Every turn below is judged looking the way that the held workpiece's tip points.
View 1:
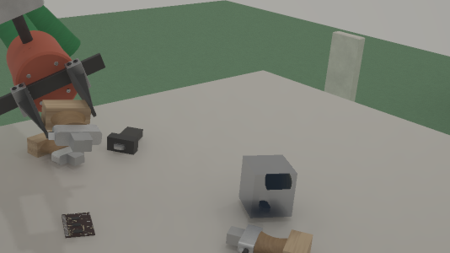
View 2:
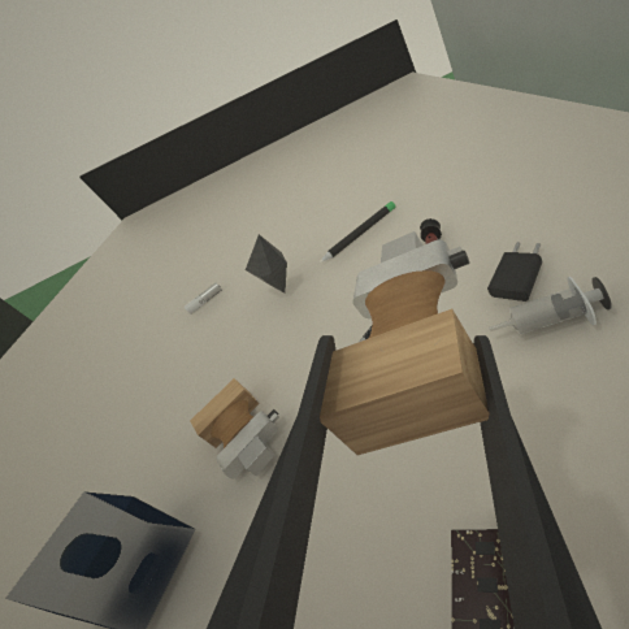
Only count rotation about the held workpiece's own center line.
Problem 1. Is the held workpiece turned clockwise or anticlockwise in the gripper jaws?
Anticlockwise
